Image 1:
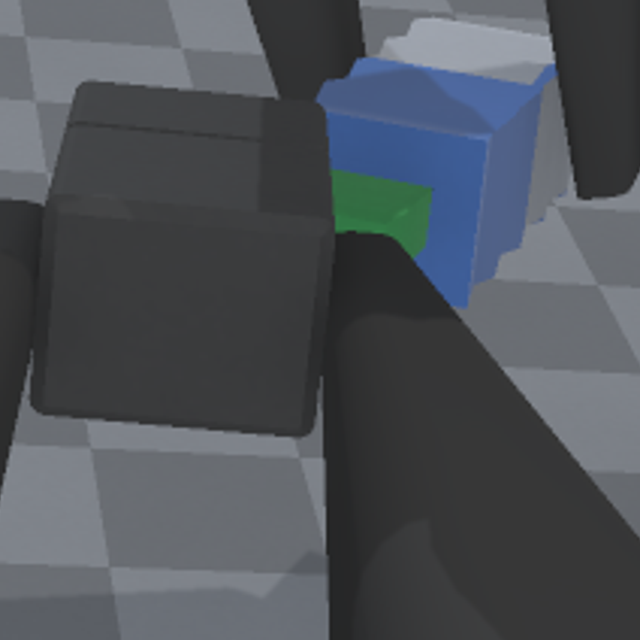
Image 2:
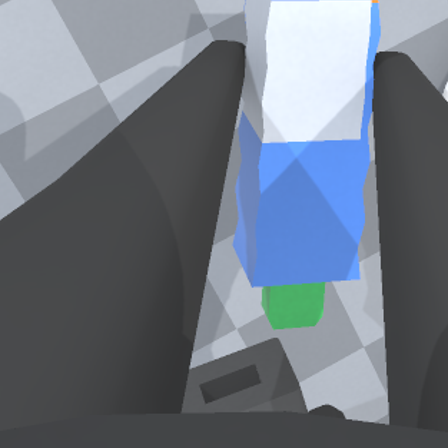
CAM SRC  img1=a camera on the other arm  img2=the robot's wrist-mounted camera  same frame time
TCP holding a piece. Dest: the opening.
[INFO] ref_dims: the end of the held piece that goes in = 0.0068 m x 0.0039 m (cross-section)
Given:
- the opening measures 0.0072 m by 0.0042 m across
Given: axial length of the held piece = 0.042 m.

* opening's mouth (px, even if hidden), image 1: (193, 188)
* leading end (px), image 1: (341, 239)
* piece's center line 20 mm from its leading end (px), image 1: (425, 164)
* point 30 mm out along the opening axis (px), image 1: (204, 66)
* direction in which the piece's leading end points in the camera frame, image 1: [-0.30, 0.23, -0.93]
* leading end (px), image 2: (291, 321)
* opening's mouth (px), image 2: (230, 383)
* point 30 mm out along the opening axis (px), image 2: (159, 168)
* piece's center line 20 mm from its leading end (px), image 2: (301, 171)
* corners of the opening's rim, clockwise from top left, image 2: (199, 384), (254, 363), (262, 382), (205, 404)
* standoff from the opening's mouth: 0.31 cm
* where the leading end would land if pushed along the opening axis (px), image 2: (297, 342)
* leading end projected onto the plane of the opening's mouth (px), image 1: (343, 255)
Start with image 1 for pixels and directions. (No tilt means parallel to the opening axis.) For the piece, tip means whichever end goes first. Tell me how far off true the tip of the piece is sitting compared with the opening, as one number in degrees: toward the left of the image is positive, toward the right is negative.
18°
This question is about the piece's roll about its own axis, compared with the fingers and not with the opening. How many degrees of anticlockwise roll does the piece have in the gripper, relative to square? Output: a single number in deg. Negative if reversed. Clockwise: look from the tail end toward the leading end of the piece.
+16
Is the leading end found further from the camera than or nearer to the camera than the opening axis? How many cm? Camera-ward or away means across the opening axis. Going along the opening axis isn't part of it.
0.42 cm further
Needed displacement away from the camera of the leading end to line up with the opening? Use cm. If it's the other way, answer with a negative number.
-0.42
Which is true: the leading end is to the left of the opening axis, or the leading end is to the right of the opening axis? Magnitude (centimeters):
0.90 cm right
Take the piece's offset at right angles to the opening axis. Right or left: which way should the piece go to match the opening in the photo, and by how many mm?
Left, 9.0 mm
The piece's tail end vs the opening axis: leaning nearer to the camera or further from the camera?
further
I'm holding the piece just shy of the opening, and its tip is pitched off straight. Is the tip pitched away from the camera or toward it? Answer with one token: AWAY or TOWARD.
TOWARD
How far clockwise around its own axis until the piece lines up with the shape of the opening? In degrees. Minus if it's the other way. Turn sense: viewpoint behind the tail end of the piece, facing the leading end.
0
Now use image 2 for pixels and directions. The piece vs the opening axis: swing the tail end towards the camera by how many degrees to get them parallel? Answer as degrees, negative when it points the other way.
+1
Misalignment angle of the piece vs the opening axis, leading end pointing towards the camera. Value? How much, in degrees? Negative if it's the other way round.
+1
